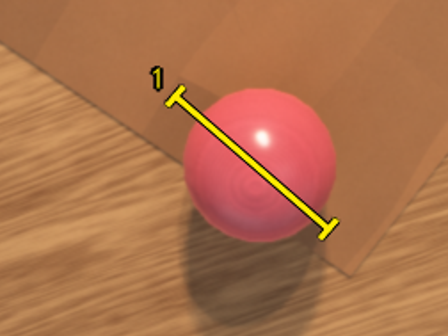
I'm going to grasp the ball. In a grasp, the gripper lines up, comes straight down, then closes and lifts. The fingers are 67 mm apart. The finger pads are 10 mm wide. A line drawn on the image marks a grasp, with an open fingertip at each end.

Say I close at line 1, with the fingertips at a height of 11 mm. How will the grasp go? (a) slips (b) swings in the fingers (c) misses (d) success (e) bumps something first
d
